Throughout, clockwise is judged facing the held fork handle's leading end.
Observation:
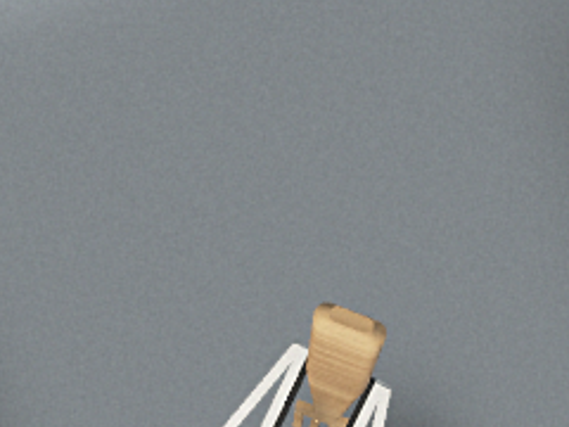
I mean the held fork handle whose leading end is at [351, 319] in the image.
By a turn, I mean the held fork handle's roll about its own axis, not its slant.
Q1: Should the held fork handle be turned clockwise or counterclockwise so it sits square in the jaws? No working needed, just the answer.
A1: clockwise

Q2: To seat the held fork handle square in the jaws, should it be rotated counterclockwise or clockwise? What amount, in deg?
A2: 5 degrees clockwise
